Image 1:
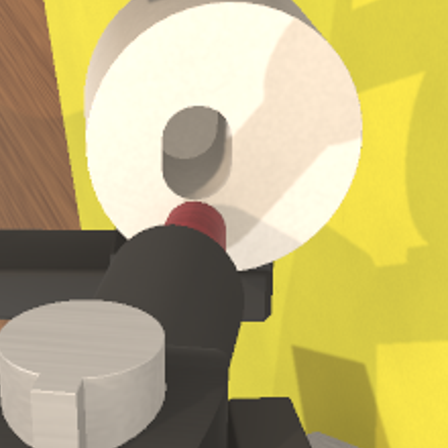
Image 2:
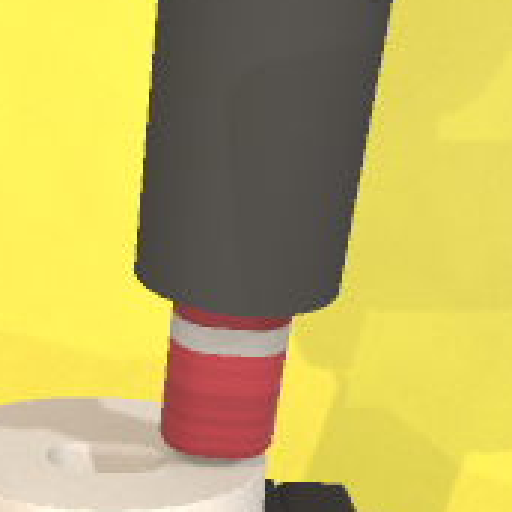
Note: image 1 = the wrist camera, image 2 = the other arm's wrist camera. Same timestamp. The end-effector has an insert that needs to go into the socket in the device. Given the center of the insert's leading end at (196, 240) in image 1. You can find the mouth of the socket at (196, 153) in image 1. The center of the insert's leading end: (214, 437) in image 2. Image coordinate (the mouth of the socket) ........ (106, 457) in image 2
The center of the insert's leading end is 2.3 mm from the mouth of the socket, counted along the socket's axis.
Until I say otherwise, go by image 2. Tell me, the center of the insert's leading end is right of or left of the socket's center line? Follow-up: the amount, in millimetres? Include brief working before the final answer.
Tip at (214, 437), socket at (106, 457)
Gap along the axis ≈ 2.3 mm
Pushed straight in, it lands at (213, 460)
Its miss has a component of 107.1 px right
Scale that way ≈ 10.38 px/mm
Offset = 107.1 / 10.38 = 10.3 mm
Final answer: Right, 10.3 mm

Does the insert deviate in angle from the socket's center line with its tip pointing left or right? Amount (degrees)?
Left, 3°

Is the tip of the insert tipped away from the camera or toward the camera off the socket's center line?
Away

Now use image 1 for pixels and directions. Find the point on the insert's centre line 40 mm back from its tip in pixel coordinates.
(134, 403)

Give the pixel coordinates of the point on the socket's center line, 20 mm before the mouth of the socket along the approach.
(213, 208)

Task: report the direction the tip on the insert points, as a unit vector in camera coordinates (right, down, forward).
[0.22, -0.51, 0.83]

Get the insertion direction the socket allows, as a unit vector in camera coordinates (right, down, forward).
[-0.01, -0.48, 0.88]

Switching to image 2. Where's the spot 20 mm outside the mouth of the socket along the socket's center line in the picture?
(112, 252)

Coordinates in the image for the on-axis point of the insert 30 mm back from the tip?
(255, 133)

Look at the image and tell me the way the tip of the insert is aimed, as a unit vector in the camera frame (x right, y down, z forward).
[-0.05, 0.90, 0.44]

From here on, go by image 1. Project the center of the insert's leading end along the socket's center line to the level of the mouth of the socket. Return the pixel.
(194, 233)
